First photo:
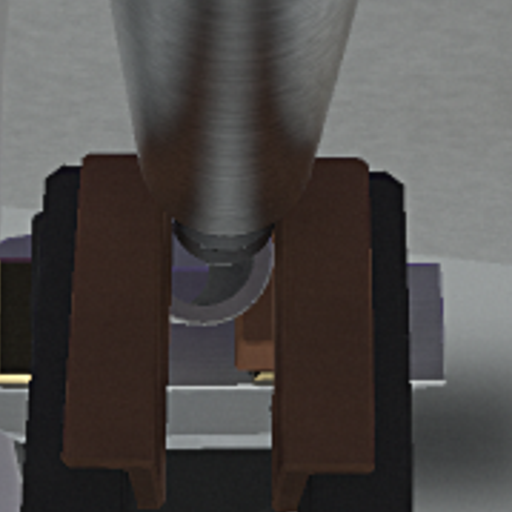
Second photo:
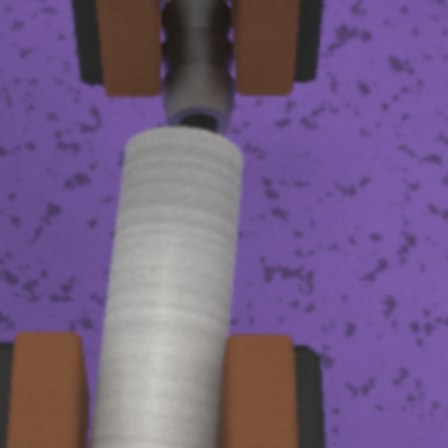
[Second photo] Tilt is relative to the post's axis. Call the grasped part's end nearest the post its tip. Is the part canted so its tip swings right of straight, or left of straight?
Right
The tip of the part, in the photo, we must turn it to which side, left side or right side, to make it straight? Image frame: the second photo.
left
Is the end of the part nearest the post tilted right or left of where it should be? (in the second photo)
right
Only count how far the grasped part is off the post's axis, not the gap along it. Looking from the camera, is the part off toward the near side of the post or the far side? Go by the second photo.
Near side
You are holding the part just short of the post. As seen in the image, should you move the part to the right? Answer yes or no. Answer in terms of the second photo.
Yes
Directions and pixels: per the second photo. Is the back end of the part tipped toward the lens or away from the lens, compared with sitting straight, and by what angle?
Away from the lens, 9°
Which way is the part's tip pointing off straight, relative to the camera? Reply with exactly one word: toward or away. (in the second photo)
toward
